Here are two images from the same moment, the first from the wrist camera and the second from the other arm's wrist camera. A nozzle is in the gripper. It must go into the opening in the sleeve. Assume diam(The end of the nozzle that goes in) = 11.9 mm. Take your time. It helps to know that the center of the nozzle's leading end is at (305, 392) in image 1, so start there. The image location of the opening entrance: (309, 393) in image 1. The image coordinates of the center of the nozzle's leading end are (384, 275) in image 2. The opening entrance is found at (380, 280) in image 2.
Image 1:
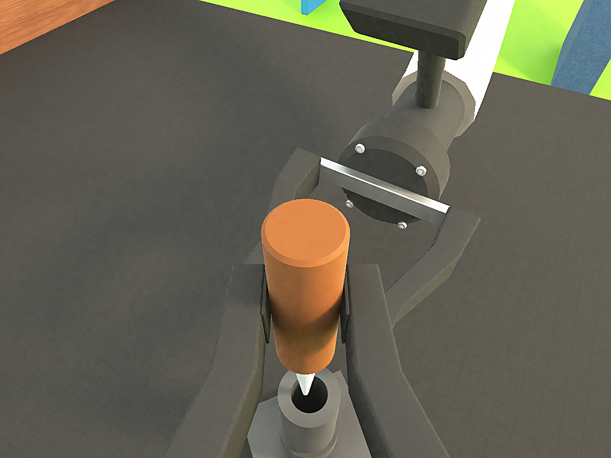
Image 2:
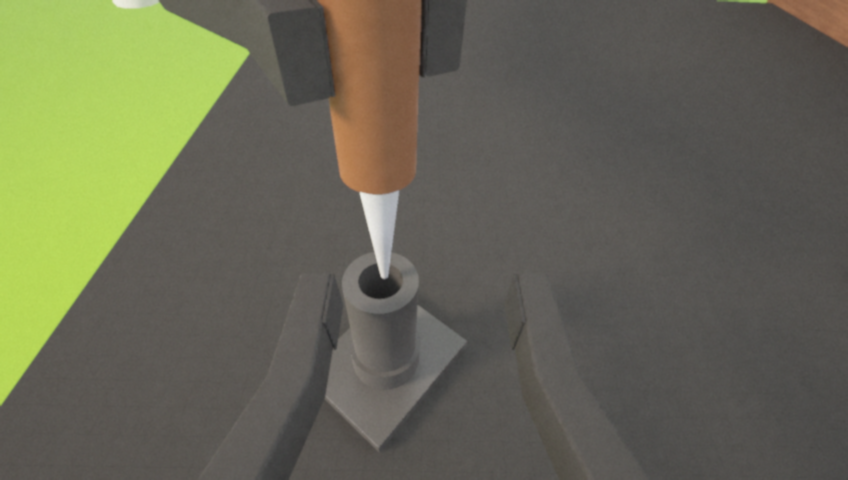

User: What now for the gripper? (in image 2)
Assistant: Shift the nozzle 1.5 mm to the left. Then push it straight in.
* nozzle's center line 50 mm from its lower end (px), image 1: (305, 339)
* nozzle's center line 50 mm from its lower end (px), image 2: (377, 156)
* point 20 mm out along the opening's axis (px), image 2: (377, 242)
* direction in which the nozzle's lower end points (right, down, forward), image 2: [-0.04, 0.67, 0.75]
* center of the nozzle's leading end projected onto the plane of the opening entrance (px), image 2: (384, 278)
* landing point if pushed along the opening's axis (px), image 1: (305, 393)
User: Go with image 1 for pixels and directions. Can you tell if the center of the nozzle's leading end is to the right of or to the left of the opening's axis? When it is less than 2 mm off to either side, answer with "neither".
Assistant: neither
